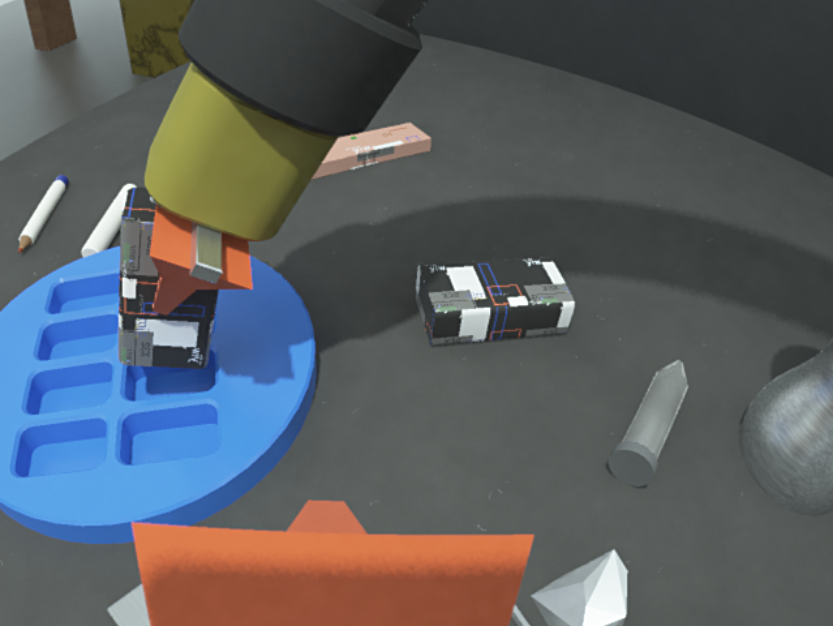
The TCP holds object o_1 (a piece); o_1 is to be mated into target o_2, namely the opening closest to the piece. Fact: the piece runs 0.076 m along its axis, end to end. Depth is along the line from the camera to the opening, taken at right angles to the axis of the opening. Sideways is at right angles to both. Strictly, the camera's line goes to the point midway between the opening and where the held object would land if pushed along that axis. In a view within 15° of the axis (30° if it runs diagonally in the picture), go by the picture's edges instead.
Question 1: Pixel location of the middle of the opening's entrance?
(169, 371)
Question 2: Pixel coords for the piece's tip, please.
(163, 347)
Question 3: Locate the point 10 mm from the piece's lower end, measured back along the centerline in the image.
(164, 332)
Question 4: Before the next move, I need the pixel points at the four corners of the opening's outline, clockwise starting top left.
(126, 356), (214, 343), (215, 387), (122, 400)
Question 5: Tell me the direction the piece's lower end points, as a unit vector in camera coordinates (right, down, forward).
[-0.26, 0.66, 0.70]
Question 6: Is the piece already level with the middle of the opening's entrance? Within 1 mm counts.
No
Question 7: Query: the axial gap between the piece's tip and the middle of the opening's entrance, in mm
14.6
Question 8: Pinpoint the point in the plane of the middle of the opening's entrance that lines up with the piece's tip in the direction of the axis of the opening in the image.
(170, 369)
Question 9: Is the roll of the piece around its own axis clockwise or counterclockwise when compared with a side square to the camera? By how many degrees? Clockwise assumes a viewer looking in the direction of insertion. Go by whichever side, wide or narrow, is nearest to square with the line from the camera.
1° counterclockwise
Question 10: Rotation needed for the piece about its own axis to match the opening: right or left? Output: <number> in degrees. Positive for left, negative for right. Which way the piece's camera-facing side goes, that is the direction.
0
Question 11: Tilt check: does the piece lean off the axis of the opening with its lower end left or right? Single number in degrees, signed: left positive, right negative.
15
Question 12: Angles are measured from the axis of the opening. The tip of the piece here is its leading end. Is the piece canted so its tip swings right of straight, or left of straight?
Left
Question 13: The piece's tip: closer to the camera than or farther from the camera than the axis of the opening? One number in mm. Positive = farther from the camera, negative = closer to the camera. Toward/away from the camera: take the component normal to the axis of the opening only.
0.9
